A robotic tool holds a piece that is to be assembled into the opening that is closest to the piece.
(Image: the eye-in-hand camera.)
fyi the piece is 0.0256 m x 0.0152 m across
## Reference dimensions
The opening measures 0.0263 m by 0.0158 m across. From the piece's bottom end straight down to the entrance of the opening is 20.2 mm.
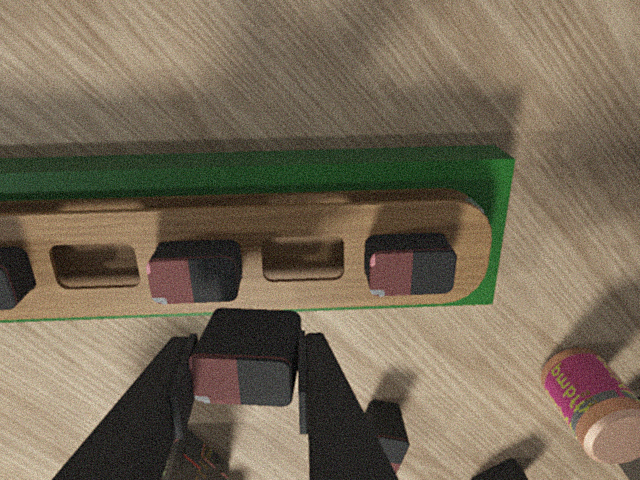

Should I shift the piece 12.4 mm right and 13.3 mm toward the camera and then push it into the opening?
Not yet. Swing the piece's tail end 7 degrees right, pivoting on its leading end. Then make that move, and slide it straight in.
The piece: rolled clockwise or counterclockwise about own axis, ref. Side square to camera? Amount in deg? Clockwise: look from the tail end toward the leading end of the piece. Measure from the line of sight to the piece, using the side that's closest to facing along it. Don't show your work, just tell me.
19 degrees counterclockwise
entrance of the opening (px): [303, 259]
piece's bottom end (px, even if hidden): [258, 330]
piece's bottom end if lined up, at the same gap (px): [303, 292]
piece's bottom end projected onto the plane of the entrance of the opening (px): [262, 293]
